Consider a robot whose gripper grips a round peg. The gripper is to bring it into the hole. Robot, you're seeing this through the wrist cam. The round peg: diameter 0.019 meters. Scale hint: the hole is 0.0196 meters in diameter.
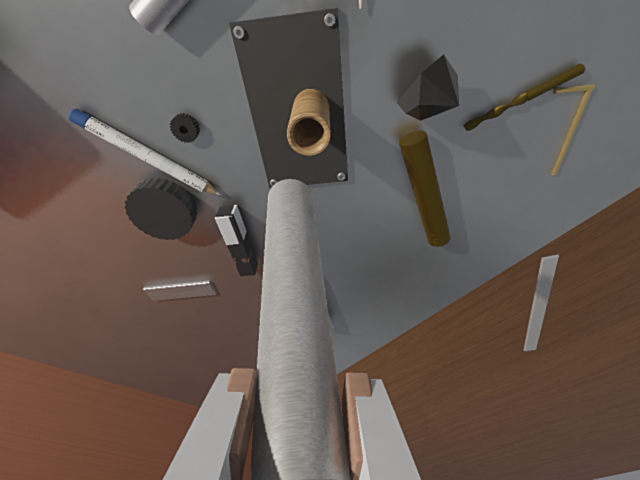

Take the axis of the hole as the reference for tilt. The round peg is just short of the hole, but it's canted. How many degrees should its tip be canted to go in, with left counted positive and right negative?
-6°
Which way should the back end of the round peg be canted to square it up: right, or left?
It should be canted left.
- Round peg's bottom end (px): [290, 198]
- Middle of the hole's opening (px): [308, 135]
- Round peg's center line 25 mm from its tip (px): [291, 235]
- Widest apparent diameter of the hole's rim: 32 px
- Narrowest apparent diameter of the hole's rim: 31 px
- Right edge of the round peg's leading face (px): [312, 200]
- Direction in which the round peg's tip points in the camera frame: [-0.09, -0.64, 0.76]
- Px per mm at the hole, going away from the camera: 1.6
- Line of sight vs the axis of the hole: 21°
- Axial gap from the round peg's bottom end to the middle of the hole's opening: 71.0 mm
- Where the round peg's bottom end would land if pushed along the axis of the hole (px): [299, 136]
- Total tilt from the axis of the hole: 6°
